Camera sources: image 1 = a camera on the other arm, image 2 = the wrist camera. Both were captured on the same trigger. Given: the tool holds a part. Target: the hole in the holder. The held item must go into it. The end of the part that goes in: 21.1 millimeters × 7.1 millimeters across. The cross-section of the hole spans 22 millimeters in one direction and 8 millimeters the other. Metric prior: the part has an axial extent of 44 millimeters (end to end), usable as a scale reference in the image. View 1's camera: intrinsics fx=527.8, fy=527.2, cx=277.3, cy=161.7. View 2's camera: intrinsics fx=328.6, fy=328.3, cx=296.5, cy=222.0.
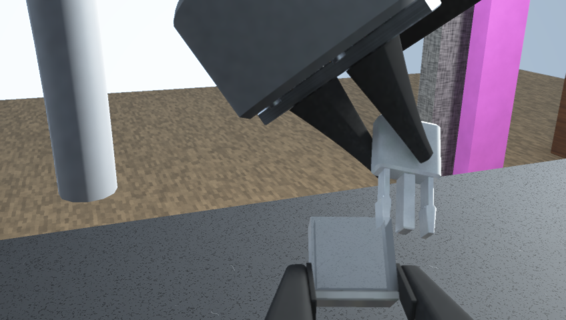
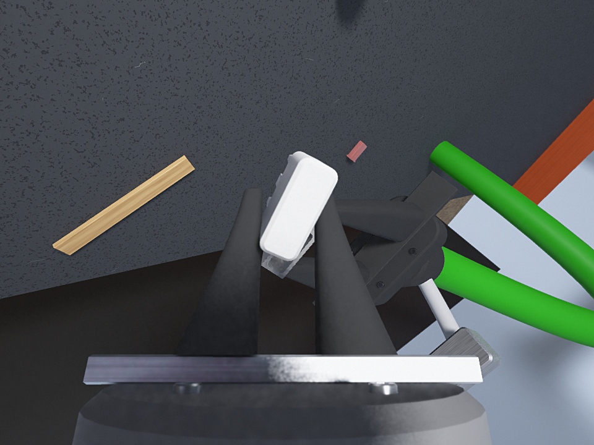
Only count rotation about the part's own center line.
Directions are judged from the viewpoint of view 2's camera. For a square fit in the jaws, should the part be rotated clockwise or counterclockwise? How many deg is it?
25.6° counterclockwise
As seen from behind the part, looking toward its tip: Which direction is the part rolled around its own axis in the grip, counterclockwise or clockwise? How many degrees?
25.6° clockwise
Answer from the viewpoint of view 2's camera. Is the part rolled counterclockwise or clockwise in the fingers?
Clockwise
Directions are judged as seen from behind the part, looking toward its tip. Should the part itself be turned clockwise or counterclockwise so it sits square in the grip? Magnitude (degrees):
25.6° counterclockwise
